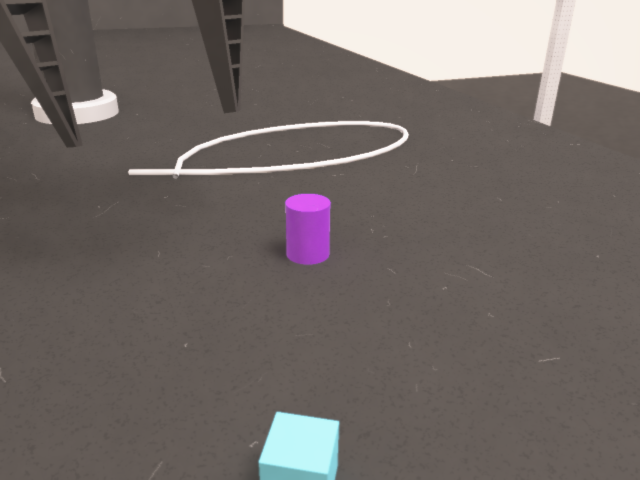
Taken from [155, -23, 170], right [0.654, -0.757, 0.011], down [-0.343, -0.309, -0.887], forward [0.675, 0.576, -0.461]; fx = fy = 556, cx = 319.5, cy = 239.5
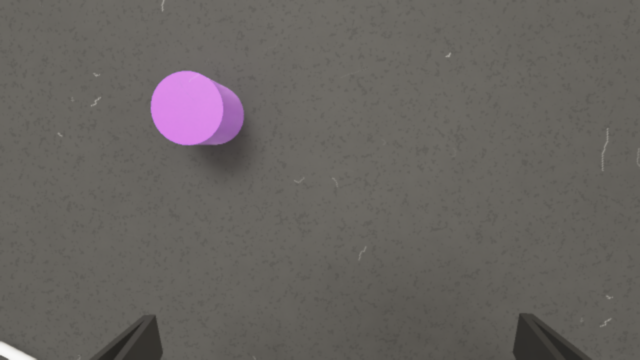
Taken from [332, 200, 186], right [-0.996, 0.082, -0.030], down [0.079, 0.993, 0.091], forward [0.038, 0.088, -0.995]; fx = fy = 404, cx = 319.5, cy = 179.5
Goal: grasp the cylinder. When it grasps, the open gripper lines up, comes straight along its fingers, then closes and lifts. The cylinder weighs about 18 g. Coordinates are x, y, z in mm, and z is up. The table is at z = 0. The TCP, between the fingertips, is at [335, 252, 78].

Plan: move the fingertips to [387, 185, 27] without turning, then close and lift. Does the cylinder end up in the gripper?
Yes
